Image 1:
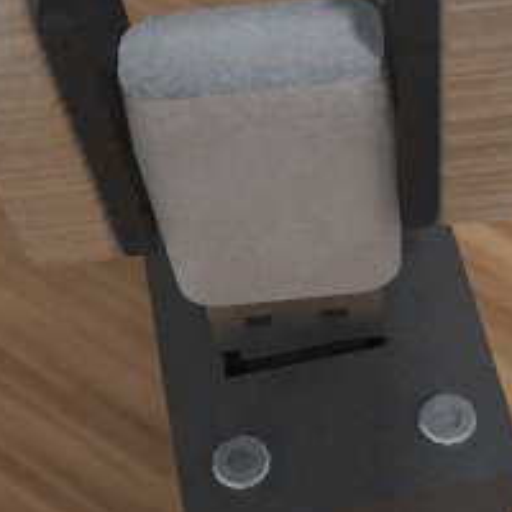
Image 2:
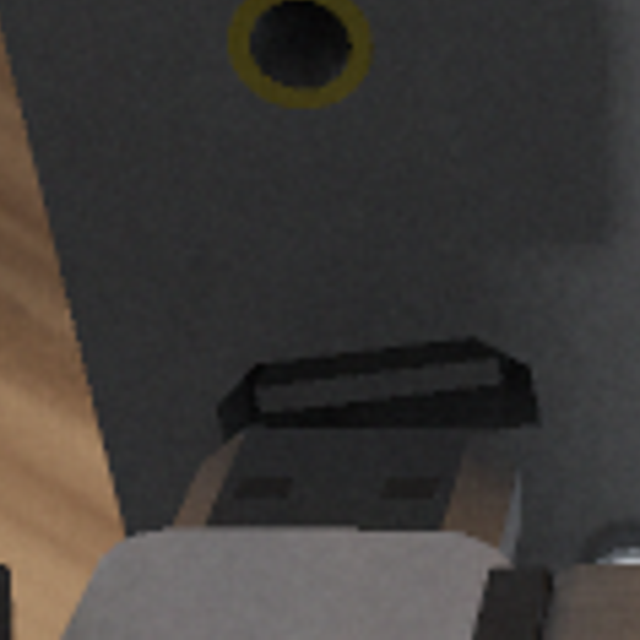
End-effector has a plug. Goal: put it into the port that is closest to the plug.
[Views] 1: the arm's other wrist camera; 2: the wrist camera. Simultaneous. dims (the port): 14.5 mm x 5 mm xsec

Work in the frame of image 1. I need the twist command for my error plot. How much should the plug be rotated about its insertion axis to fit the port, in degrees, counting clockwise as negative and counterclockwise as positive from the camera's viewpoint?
8°
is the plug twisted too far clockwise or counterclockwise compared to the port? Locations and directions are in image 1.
clockwise
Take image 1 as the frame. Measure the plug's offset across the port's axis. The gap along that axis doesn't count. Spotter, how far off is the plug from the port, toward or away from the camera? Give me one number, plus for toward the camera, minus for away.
+0.8 mm
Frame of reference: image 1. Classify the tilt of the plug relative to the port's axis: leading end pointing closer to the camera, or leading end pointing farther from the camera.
Closer
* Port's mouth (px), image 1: [301, 337]
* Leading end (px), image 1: [301, 323]
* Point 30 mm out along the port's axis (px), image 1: [266, 109]
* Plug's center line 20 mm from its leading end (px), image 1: [271, 164]
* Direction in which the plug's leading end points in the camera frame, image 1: [0.08, 0.51, 0.86]
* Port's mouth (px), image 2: [375, 397]
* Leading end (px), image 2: [362, 470]
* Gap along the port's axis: 3.8 mm
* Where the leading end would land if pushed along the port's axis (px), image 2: [379, 412]
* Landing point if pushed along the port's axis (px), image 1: [304, 345]
